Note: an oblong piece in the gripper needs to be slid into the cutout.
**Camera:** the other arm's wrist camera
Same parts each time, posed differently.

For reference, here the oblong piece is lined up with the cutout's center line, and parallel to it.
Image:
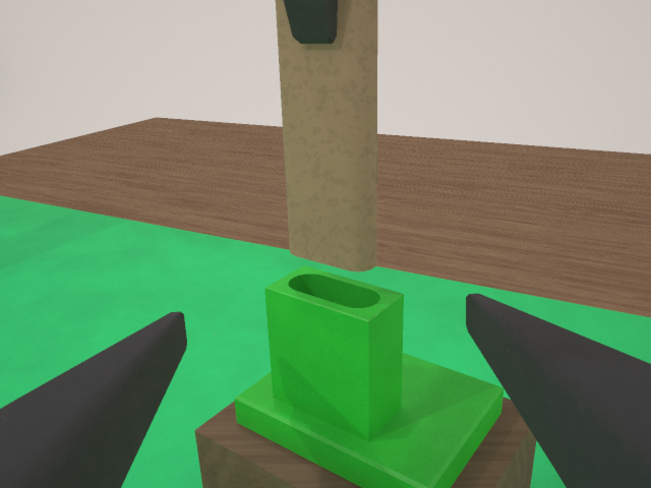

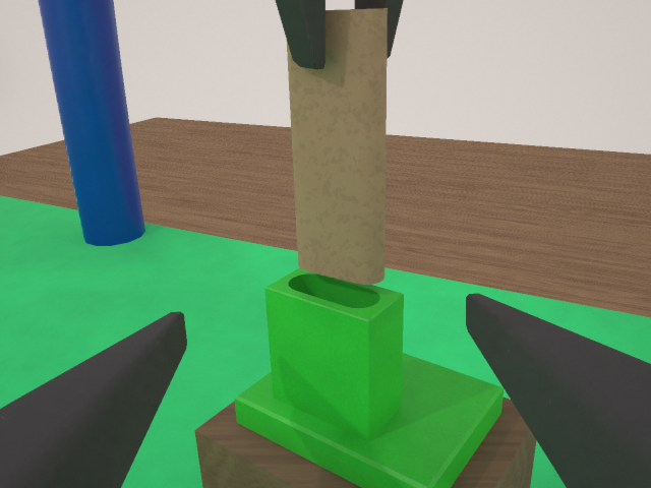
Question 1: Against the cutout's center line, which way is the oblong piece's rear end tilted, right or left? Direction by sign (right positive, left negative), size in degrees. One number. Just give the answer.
0

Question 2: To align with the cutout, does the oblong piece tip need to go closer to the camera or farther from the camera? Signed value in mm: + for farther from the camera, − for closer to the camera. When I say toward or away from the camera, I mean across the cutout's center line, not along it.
-3.7

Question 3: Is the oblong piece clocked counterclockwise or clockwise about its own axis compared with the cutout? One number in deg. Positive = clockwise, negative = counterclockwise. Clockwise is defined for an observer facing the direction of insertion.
-3

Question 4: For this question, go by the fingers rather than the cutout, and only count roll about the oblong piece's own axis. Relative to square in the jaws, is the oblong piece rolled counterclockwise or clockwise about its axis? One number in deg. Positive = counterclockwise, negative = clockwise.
+26
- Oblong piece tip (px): (340, 270)
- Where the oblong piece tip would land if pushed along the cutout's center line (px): (340, 284)

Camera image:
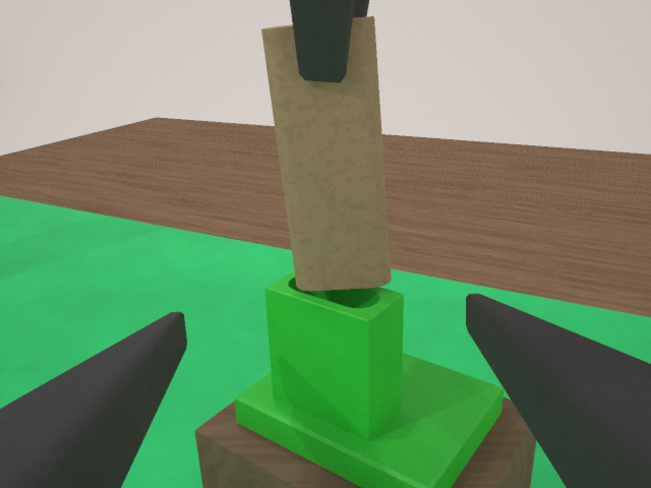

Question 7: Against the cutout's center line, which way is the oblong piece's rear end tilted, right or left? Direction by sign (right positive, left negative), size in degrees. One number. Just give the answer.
-4

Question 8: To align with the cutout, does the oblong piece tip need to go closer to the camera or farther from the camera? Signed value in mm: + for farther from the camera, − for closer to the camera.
-1.7

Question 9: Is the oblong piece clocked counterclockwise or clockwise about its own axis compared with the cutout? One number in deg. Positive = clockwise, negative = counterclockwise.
-32

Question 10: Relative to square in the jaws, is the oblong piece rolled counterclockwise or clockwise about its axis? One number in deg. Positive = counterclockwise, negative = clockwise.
+10
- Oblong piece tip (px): (343, 281)
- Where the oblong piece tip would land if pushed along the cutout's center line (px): (343, 287)
